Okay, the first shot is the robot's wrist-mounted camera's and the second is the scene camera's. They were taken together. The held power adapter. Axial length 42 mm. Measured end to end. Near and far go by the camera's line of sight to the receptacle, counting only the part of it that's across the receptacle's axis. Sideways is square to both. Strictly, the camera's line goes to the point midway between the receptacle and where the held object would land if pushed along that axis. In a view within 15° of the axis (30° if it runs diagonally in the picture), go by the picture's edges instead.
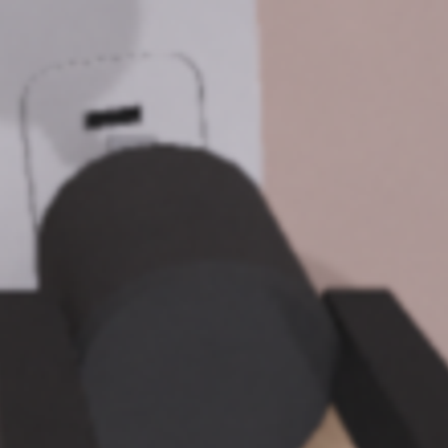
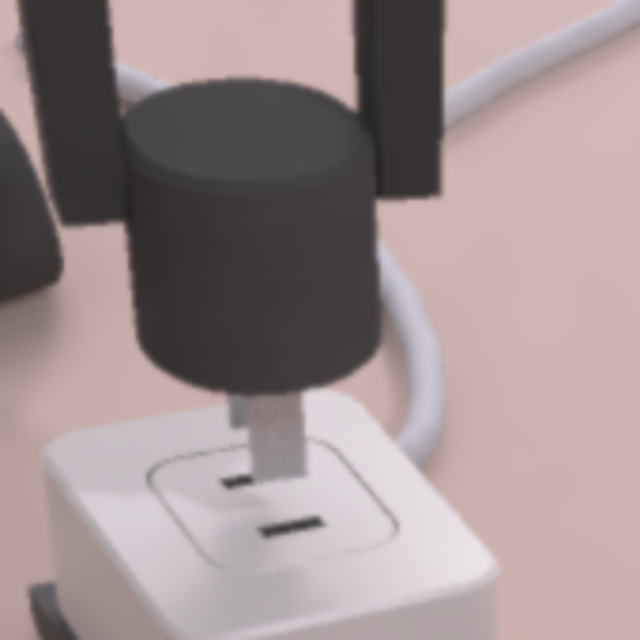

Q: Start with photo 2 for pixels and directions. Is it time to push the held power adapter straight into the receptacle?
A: No. Roll the held power adapter 8.5 deg anticlockwise, as seen from its back end. Then slide it straight in.

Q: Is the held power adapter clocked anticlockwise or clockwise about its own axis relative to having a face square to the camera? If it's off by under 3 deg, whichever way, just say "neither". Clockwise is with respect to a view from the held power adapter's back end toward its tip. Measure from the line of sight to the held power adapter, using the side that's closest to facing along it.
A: Anticlockwise

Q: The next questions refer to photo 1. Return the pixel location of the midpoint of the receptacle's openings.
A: (116, 160)

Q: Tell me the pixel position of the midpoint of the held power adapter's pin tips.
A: (126, 183)

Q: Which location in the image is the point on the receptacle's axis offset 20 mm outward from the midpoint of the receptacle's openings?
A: (147, 236)

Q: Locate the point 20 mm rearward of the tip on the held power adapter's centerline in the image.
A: (158, 268)

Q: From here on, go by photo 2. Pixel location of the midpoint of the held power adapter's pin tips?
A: (268, 452)

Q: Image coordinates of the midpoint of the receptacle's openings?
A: (272, 502)

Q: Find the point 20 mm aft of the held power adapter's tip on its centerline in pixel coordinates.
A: (257, 303)

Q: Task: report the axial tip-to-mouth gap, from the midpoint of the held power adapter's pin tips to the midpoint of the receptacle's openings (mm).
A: 6.8

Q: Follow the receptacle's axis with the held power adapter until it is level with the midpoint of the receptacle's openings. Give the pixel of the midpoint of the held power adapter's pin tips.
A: (271, 501)

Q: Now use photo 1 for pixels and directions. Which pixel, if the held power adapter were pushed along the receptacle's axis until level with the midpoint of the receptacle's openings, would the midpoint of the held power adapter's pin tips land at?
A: (116, 159)
